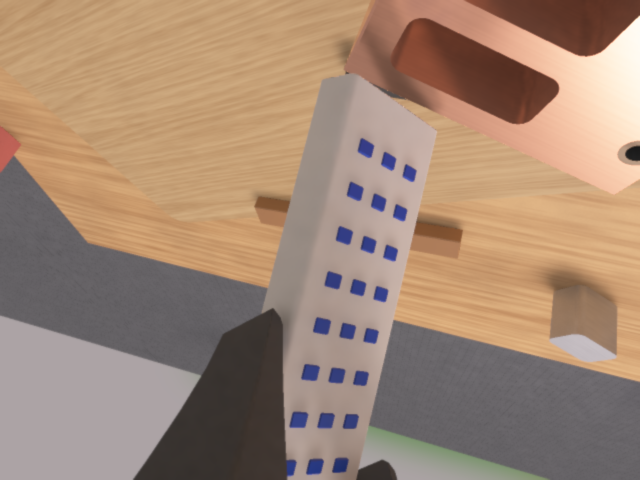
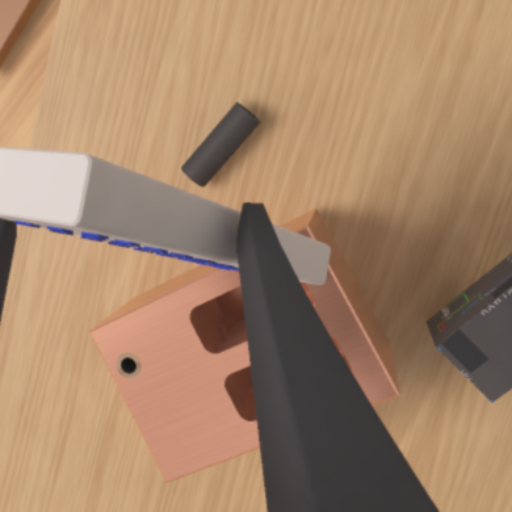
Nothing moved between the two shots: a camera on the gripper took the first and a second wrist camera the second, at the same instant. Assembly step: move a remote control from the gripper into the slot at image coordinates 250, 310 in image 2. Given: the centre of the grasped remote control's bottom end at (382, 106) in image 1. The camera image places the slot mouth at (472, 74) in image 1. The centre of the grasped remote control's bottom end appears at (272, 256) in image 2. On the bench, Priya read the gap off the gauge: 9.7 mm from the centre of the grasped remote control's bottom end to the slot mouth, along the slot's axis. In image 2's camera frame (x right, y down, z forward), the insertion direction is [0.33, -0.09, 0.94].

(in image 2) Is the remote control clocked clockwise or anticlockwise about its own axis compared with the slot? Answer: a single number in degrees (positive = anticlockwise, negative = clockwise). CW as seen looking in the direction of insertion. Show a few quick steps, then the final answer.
Across its tip, its midline runs from (269, 274) to (276, 238)
Matched to the slot, that would run from (280, 273) to (266, 240)
So it's rolled about 34° clockwise
Answer: -34
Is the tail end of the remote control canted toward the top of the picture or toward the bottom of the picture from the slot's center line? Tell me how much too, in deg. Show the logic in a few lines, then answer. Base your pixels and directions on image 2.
Tip at (272, 256)
50 mm back along its center line: (203, 236)
If it were straight, that would be at (253, 286)
The difference has a component of 44.1 px toward the top of the picture
At about 3.43 px/mm, that's 44.1 / 3.43 = 12.9 mm
Its tail end leans asin(12.9 / 50) = 15° that way, so its tip points toward the bottom of the picture
Answer: up, 15 degrees
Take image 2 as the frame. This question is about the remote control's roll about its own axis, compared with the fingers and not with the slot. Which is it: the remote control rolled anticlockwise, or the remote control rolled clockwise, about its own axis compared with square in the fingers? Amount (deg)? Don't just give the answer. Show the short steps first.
Across its tip, its midline runs from (269, 274) to (276, 238)
Square in the fingers, that would run from (273, 275) to (272, 238)
So it's rolled about 10° clockwise
Answer: clockwise, 10 degrees
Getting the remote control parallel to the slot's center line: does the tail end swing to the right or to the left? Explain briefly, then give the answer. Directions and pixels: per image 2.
Tip at (272, 256)
50 mm back along its center line: (203, 236)
If it were straight, that would be at (253, 286)
The difference has a component of 52.7 px to the left
At about 3.49 px/mm, that's 52.7 / 3.49 = 15.1 mm
Its tail end leans asin(15.1 / 50) = 18° that way, so its tip points to the right
Answer: right
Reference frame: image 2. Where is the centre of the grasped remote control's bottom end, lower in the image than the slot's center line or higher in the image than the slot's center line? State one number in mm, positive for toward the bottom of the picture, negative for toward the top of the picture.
-22.4
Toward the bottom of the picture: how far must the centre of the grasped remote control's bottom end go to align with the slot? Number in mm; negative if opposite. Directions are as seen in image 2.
+22.4
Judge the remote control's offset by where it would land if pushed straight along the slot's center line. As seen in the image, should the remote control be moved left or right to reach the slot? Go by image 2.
Left
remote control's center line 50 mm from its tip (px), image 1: (341, 273)
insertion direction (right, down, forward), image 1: [0.29, -0.83, 0.48]
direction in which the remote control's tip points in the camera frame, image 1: [0.24, -0.96, 0.10]
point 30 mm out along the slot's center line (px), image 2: (237, 332)
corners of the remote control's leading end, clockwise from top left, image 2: (226, 231), (330, 246), (324, 284), (220, 266)
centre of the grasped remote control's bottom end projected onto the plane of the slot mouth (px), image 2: (275, 252)
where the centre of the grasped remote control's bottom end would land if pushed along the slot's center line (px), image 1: (390, 83)
